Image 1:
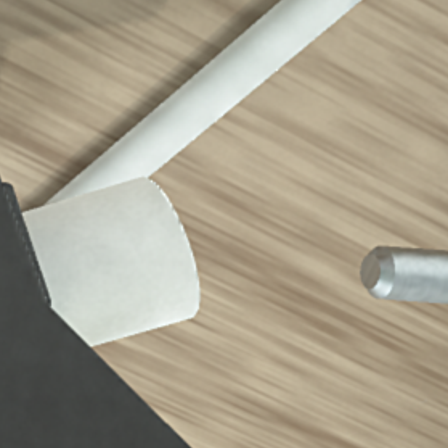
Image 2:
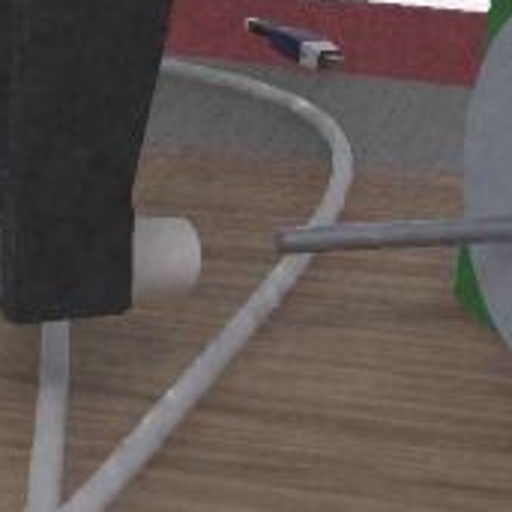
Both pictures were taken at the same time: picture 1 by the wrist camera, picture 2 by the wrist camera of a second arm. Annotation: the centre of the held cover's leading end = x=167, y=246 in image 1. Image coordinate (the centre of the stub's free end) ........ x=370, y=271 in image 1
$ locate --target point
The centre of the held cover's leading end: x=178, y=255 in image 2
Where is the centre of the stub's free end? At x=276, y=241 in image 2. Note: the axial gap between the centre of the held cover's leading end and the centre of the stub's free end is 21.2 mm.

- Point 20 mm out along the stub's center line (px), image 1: x=183, y=258
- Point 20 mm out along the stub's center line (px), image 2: x=184, y=246
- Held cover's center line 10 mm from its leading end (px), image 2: x=138, y=258
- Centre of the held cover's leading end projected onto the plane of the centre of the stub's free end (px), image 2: x=275, y=249
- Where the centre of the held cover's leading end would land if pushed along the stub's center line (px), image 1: x=362, y=260
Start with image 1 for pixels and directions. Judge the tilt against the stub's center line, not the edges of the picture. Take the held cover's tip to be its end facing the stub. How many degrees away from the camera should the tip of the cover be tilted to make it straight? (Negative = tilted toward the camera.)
5°
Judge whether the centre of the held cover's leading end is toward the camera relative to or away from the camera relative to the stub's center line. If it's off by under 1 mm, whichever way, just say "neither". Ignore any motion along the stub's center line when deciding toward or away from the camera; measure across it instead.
Away
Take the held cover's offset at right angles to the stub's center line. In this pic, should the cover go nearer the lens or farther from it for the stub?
Nearer
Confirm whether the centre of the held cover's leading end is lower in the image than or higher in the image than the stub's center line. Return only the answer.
Higher
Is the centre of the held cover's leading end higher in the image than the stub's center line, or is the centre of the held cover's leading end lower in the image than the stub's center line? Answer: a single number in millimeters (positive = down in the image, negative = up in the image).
-1.2
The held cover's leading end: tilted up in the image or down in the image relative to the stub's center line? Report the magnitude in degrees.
21° up
